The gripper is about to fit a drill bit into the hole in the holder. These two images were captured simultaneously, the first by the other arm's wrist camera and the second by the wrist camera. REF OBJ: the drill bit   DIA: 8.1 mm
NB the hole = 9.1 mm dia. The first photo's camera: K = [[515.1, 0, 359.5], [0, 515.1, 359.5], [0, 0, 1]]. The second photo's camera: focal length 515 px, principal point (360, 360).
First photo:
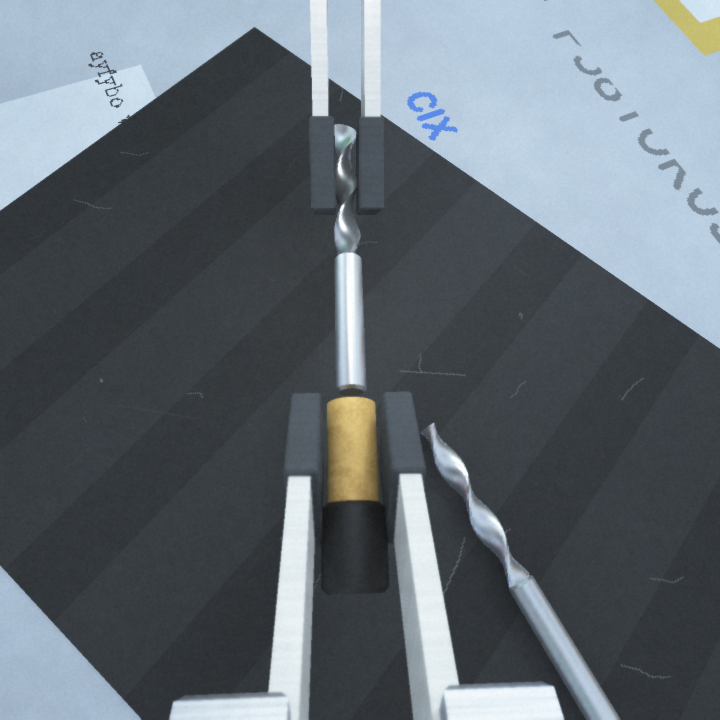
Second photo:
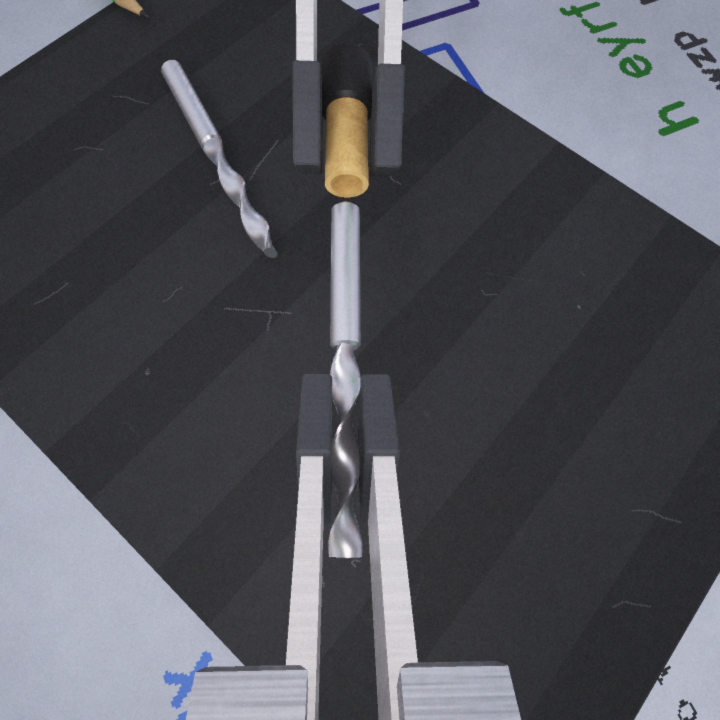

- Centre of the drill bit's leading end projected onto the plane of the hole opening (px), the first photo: (351, 409)
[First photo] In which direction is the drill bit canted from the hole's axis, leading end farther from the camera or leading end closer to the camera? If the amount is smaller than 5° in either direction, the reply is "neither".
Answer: neither
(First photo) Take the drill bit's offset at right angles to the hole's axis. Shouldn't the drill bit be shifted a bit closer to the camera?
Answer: Yes
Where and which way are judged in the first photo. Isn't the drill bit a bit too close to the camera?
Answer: No
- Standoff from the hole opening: 4.8 mm
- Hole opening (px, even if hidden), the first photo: (351, 404)
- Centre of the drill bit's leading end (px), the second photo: (345, 208)
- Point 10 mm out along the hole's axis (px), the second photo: (346, 215)
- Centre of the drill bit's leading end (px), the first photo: (351, 392)
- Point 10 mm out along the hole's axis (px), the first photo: (350, 368)
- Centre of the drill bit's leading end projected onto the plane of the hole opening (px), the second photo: (345, 193)
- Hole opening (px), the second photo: (346, 184)
